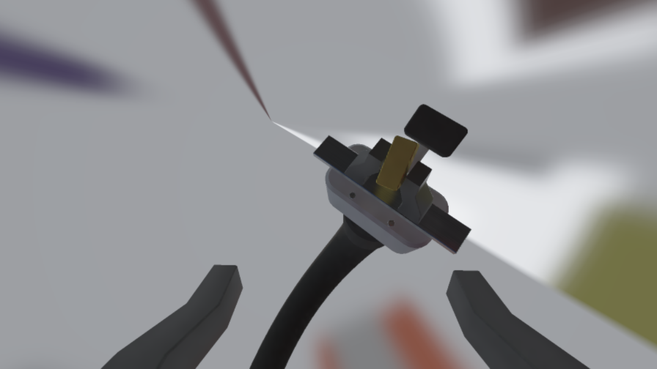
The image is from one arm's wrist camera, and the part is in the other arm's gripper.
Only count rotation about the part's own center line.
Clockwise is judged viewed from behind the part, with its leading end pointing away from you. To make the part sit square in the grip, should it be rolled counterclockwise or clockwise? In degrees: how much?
Counterclockwise, 11 degrees
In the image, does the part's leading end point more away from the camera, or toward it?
Toward
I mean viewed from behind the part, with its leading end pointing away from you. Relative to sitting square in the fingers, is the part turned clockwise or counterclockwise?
Clockwise
